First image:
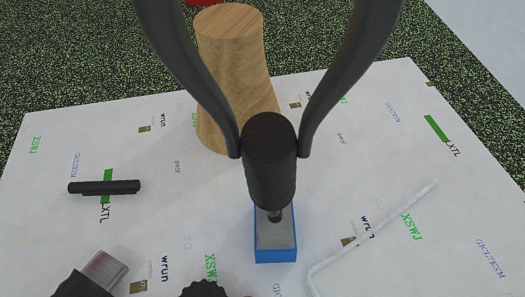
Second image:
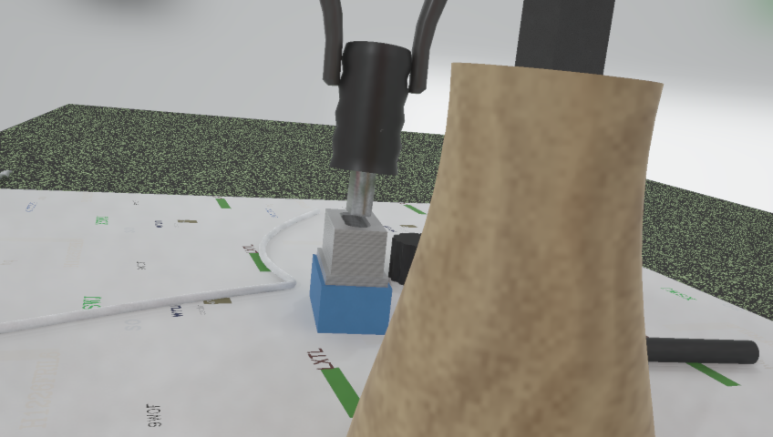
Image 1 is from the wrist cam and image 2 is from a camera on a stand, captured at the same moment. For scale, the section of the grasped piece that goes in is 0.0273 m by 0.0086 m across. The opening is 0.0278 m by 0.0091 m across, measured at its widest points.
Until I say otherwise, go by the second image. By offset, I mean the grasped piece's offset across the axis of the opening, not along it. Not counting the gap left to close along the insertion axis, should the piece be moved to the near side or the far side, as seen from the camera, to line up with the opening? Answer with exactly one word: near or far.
far

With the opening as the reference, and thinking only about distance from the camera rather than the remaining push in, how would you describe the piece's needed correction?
Further from the camera

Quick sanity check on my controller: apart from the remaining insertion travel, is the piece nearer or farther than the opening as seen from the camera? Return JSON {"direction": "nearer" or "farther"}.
{"direction": "nearer"}

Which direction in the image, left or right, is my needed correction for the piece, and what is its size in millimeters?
Left, 1 mm

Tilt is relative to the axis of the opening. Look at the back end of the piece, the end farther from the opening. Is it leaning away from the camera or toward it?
Away

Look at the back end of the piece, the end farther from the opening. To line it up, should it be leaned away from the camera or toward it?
Toward it

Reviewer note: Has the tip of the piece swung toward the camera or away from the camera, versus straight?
The tip has swung 6° toward the camera.
